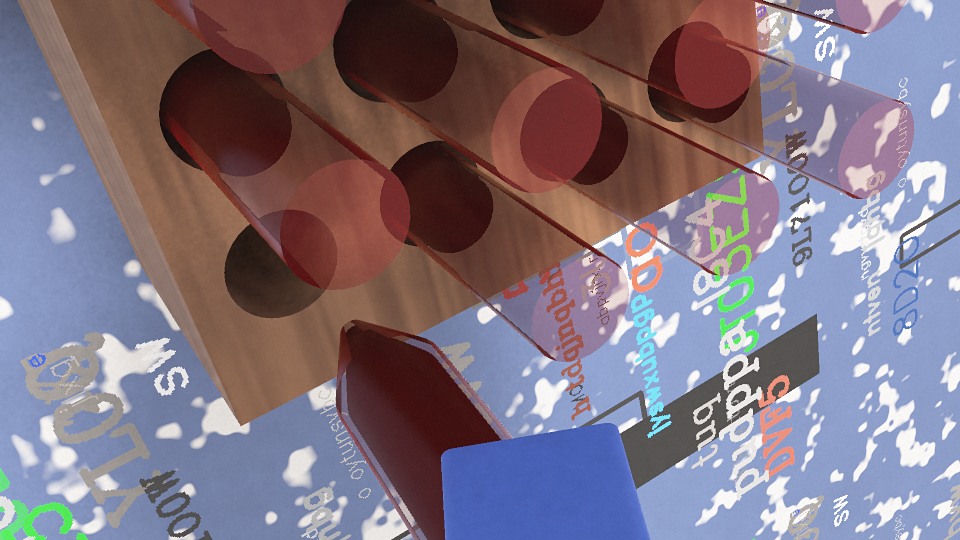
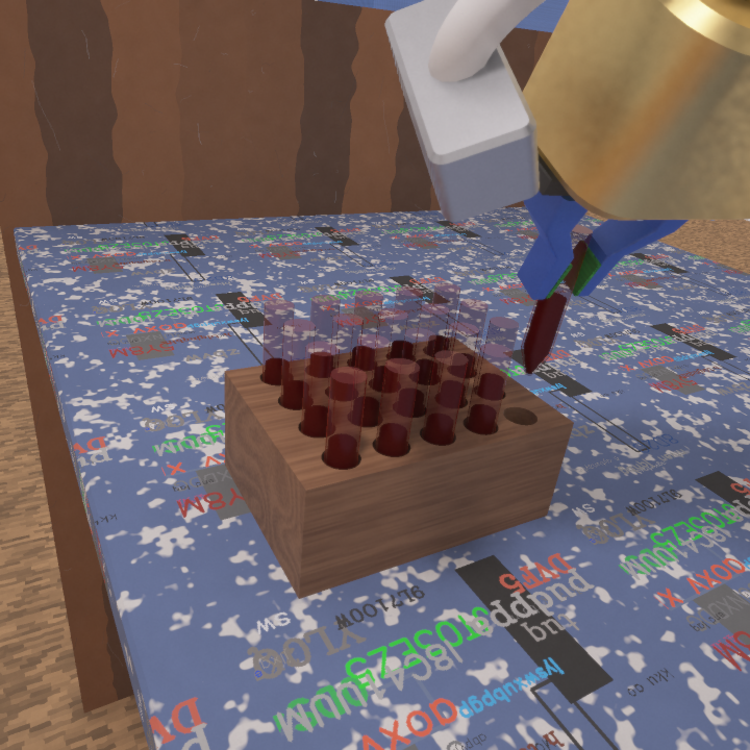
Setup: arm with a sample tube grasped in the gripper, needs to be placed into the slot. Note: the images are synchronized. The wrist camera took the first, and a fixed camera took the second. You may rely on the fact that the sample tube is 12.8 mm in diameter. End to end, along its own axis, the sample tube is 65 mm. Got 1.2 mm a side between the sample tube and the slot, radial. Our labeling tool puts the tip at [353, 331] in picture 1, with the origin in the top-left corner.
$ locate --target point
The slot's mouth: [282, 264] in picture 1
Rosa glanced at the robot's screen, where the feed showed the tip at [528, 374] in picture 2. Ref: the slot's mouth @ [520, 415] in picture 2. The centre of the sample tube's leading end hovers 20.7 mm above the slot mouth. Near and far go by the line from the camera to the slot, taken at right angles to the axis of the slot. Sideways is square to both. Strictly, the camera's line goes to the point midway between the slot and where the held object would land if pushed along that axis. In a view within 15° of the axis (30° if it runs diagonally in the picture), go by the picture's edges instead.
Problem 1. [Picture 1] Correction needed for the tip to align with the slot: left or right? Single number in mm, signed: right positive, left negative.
-1.0
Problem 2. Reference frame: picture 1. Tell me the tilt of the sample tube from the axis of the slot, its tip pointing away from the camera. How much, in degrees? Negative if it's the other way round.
-1
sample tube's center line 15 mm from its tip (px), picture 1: [406, 406]
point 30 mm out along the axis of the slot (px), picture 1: [381, 378]
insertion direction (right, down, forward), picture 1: [-0.50, -0.41, 0.77]
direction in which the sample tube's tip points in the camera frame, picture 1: [-0.45, -0.46, 0.76]
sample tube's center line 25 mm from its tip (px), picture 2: [545, 321]
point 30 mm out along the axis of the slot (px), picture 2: [535, 355]
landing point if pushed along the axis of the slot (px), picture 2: [518, 415]
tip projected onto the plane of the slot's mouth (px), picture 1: [288, 259]
